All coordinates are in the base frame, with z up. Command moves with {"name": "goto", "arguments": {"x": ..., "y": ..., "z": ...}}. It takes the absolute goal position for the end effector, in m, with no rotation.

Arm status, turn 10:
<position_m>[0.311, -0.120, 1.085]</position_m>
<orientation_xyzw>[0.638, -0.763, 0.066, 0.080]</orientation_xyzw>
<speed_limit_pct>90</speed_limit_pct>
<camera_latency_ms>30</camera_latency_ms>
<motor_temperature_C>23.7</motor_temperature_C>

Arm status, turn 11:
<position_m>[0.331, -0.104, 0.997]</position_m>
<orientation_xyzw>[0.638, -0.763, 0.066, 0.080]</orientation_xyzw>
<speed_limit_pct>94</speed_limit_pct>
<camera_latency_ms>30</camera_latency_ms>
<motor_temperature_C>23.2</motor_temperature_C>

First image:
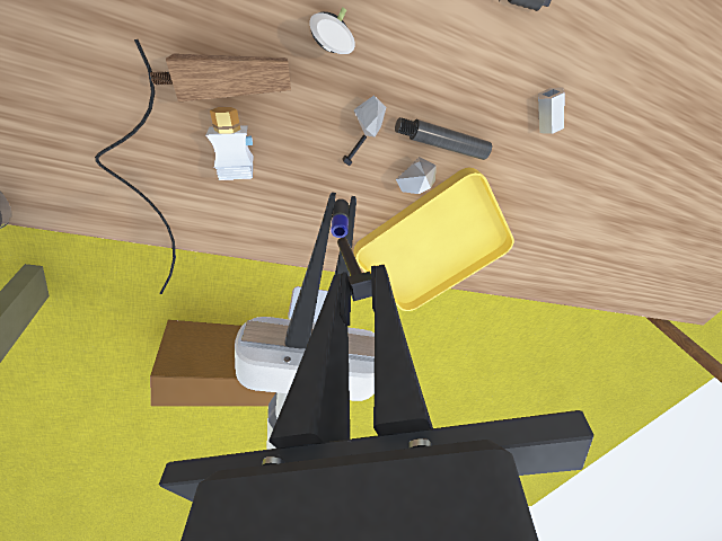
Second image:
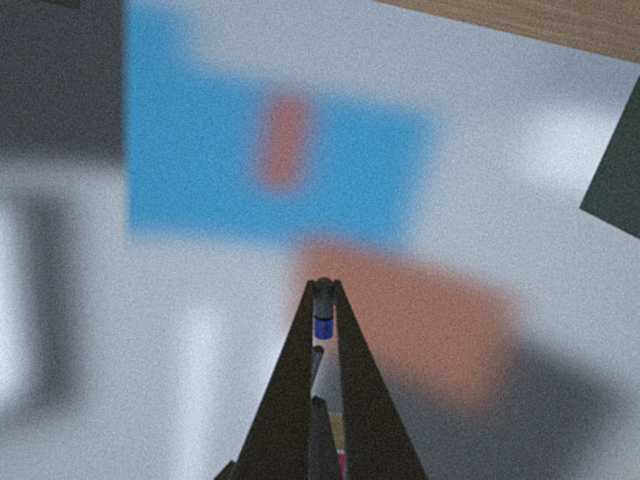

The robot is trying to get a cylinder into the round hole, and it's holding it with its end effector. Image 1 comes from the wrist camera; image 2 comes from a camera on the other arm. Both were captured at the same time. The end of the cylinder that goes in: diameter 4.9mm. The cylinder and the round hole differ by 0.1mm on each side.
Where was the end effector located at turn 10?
[0.311, -0.120, 1.085]
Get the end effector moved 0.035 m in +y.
{"name": "goto", "arguments": {"x": 0.331, "y": -0.069, "z": 0.997}}
